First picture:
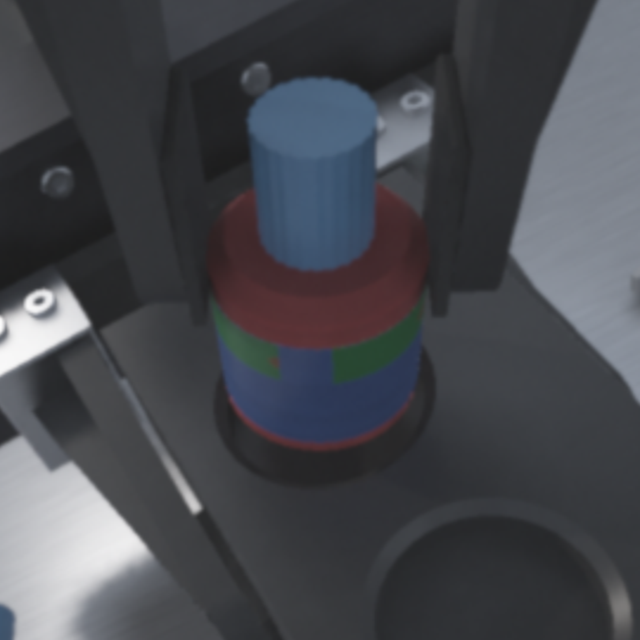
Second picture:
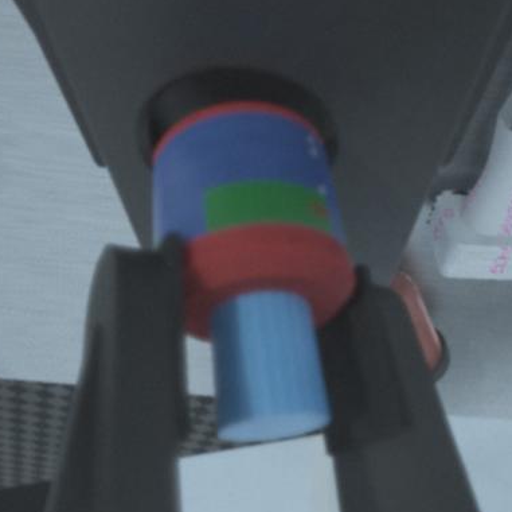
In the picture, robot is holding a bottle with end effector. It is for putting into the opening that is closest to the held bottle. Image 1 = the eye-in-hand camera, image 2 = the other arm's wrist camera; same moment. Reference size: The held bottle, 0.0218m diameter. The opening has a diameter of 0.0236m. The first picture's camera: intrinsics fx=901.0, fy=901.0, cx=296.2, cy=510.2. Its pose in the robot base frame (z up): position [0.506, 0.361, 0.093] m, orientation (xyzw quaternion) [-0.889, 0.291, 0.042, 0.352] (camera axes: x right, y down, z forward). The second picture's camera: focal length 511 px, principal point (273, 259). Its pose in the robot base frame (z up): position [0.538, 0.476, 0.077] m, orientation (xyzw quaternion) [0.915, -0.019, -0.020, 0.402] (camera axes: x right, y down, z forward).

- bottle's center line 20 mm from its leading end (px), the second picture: (256, 293)
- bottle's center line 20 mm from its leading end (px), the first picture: (317, 251)
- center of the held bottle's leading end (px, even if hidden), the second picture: (238, 155)
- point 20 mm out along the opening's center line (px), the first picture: (294, 272)
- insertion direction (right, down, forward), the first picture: [0.16, 0.47, 0.87]
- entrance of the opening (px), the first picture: (322, 391)
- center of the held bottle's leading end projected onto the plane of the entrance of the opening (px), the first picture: (322, 390)
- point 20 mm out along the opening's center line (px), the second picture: (232, 284)
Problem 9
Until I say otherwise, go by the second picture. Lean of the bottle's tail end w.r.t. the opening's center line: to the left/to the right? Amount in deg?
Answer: 8° right
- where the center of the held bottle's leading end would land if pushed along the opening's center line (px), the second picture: (239, 148)
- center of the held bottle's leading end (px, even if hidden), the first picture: (321, 383)
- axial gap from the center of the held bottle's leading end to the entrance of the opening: 1 mm
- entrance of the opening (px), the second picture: (238, 149)
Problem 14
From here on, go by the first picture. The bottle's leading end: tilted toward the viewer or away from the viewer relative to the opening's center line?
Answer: toward
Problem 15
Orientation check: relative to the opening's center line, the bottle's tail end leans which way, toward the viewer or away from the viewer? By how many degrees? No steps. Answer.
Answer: 2° away
